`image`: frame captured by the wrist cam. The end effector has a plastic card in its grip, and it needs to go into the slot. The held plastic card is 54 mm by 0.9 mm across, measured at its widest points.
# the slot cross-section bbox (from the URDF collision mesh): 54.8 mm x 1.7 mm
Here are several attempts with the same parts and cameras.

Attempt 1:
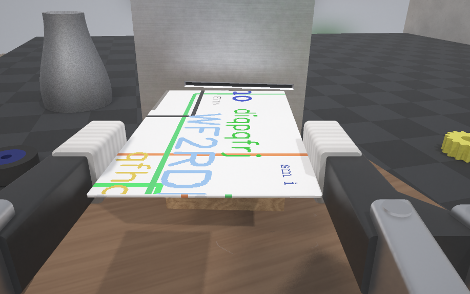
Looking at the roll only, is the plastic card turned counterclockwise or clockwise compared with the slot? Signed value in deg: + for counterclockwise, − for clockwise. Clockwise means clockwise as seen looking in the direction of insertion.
2
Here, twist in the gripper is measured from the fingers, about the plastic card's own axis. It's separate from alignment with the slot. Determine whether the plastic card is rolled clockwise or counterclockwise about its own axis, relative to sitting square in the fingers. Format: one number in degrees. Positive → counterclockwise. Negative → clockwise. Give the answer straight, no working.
0
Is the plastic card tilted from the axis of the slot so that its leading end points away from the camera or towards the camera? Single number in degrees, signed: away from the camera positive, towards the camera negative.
0
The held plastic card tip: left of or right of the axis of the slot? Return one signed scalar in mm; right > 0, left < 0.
-6
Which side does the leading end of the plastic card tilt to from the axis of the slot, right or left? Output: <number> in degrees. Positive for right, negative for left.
0
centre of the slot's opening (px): (239, 85)
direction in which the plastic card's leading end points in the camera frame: [0.00, -0.41, 0.91]

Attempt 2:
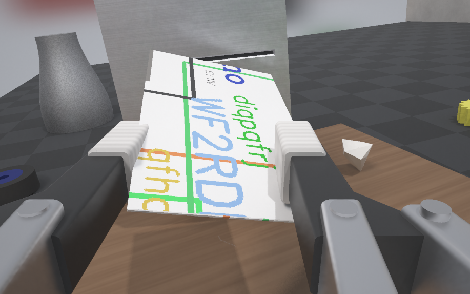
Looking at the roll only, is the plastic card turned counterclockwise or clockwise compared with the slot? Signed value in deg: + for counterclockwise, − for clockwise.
-21
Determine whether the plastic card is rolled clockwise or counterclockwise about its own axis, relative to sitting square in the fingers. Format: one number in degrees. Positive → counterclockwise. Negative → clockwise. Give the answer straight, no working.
-17
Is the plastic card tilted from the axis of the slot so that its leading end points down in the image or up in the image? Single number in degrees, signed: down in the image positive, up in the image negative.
-16
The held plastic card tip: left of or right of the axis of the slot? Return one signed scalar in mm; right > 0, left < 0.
0
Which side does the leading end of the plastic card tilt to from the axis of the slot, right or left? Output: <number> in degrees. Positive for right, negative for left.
-9
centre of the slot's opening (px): (215, 58)
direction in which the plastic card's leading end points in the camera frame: [-0.16, -0.61, 0.78]

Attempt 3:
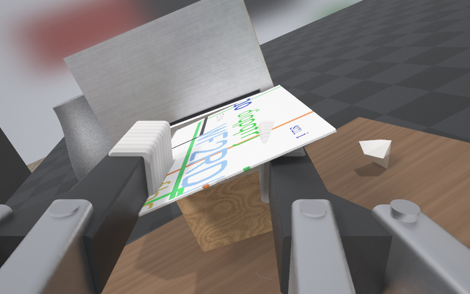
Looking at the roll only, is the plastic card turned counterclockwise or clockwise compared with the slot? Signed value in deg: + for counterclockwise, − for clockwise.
3
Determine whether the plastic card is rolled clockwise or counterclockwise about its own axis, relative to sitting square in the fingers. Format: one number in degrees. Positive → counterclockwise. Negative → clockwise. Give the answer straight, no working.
24
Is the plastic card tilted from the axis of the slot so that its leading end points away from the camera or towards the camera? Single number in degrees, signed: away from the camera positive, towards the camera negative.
7
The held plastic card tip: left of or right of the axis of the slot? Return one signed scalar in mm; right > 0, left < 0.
9
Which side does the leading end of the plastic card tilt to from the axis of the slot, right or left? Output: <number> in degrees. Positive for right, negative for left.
-1
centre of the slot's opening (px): (206, 111)
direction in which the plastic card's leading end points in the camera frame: [-0.04, -0.27, 0.96]

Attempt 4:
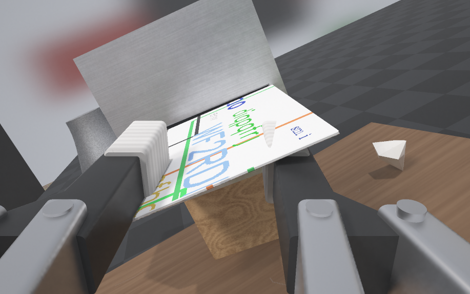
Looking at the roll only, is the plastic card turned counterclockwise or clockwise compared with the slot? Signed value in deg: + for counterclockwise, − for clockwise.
0
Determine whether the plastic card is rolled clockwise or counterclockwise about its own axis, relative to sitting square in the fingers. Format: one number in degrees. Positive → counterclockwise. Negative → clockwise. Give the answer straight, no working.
23
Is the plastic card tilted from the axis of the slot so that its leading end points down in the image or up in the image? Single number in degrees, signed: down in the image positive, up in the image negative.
3
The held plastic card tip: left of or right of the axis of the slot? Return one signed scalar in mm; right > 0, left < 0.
2
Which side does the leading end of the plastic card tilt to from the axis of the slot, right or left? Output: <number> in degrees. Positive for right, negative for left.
-7
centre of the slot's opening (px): (215, 108)
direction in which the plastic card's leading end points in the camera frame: [-0.09, -0.28, 0.96]

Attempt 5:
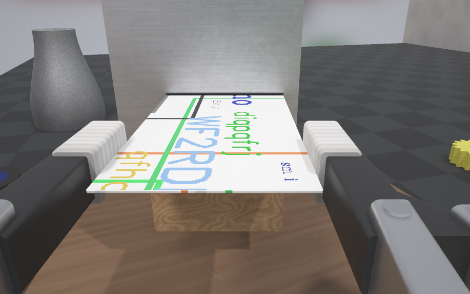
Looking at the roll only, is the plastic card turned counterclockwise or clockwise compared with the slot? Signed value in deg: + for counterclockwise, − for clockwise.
0
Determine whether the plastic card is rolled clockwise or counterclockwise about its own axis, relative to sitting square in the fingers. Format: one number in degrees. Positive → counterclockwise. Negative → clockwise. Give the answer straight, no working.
0
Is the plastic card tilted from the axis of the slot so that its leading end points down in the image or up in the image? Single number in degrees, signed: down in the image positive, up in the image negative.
0
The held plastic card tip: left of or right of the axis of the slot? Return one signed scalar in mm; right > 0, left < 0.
0
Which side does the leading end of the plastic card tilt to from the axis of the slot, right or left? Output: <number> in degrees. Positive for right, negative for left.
0
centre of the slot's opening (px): (224, 95)
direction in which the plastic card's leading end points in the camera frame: [0.00, -0.37, 0.93]

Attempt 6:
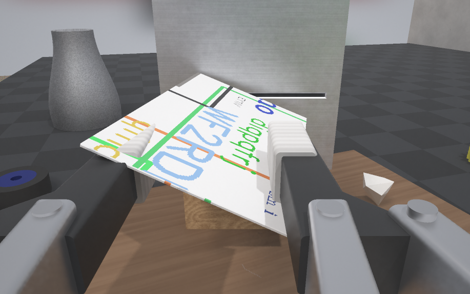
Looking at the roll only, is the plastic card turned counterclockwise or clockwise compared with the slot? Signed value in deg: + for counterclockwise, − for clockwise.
-20
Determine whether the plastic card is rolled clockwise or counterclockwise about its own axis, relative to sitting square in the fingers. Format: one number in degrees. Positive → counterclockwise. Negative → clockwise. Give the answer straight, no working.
-20
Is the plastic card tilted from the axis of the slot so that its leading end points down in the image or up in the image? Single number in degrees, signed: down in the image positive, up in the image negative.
0
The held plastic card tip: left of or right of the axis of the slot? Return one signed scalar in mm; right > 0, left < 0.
-8
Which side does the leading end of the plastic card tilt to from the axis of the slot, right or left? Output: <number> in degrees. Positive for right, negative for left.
11
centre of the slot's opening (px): (267, 95)
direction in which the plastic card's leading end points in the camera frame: [0.20, -0.37, 0.91]

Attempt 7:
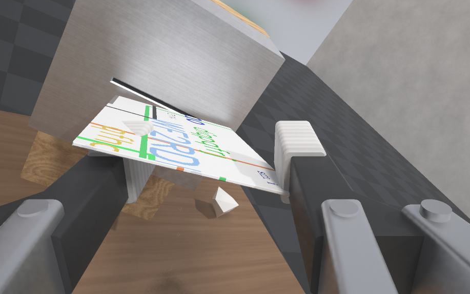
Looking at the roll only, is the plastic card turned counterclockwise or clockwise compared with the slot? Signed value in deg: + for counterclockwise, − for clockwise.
11
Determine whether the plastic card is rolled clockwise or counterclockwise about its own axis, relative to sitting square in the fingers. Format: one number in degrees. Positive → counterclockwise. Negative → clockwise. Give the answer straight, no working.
-19
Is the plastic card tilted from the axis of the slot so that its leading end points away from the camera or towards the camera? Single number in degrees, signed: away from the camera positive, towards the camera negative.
18
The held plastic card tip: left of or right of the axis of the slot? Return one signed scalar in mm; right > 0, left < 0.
3
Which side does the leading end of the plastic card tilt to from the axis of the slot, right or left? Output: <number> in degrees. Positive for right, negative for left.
-4
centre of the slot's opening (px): (169, 107)
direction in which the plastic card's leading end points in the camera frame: [-0.25, -0.23, 0.94]

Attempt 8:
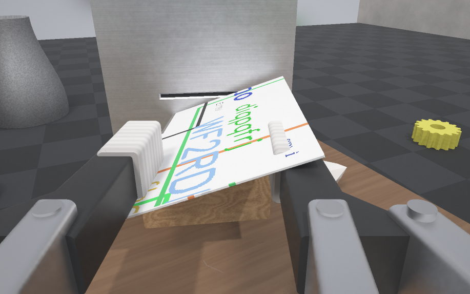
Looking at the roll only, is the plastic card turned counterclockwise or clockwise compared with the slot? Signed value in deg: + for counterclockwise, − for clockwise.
19
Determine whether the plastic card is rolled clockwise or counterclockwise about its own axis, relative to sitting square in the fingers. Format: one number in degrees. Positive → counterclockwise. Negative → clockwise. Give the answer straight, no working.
19
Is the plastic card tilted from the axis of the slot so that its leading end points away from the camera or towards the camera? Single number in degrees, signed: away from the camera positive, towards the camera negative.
5
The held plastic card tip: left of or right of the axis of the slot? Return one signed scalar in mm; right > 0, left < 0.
3
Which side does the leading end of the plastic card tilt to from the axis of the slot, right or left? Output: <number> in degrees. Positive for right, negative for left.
7
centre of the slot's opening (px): (220, 94)
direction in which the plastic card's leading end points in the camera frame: [0.00, -0.37, 0.93]
